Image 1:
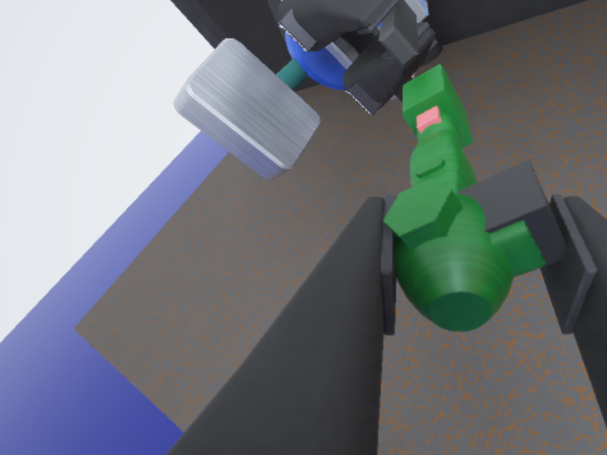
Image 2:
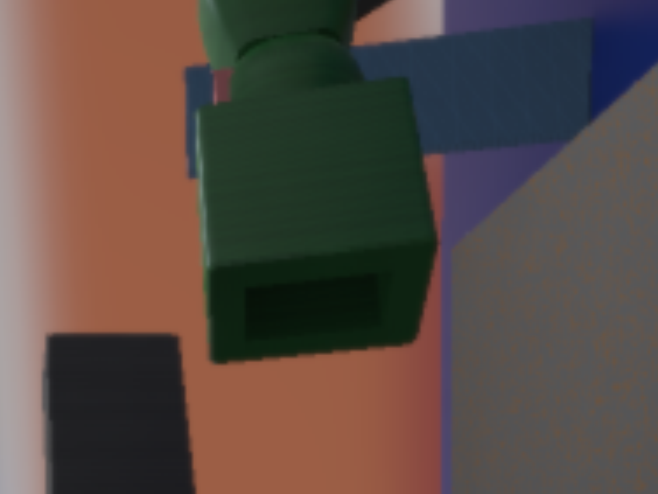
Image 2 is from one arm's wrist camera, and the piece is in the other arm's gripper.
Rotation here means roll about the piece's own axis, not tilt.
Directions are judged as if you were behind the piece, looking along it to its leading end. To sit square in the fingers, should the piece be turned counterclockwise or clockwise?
Clockwise

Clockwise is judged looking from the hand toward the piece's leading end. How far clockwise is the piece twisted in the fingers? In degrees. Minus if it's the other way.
-30

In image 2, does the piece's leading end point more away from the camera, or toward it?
Toward
